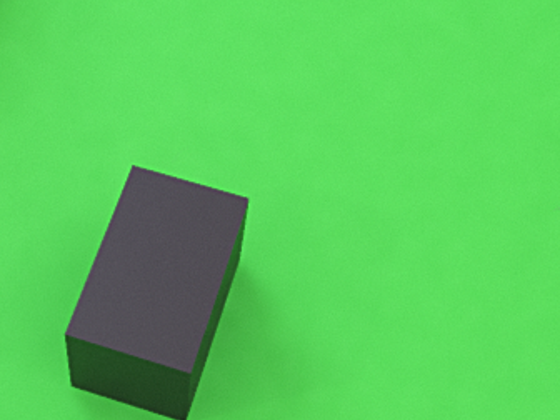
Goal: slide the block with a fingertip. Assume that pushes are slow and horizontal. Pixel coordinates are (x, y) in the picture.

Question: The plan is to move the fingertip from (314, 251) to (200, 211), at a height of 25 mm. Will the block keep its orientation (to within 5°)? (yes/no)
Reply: no

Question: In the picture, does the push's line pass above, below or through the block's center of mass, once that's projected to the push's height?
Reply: Above it

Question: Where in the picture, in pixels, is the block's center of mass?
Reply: (159, 293)

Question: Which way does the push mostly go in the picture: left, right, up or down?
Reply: left
